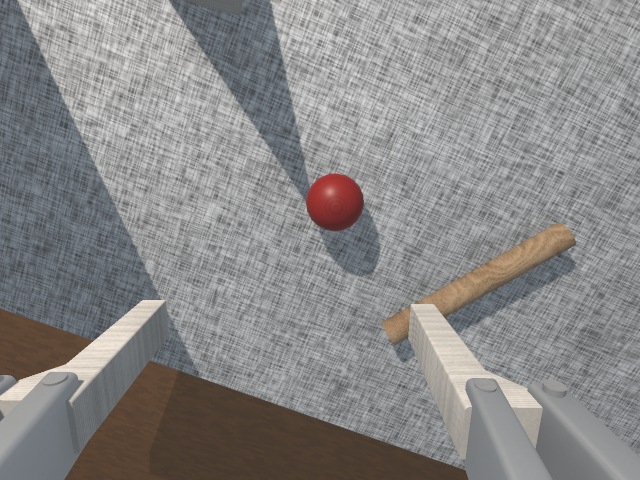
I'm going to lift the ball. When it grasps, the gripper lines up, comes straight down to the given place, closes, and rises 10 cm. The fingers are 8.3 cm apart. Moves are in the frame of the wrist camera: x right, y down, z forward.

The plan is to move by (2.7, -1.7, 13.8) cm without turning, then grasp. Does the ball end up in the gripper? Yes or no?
No

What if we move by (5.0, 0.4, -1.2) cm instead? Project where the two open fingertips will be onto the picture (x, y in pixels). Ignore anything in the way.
(313, 338) and (578, 342)

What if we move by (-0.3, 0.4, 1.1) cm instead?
(171, 323) and (394, 327)

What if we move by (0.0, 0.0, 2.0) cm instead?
(186, 308) and (397, 311)

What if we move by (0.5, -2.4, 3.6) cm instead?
(211, 247) and (402, 250)

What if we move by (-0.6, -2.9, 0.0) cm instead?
(151, 233) and (393, 237)

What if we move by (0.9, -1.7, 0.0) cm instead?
(195, 267) and (437, 271)

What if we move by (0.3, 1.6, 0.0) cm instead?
(176, 364) and (418, 367)

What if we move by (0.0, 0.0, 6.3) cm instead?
(215, 293) and (381, 296)
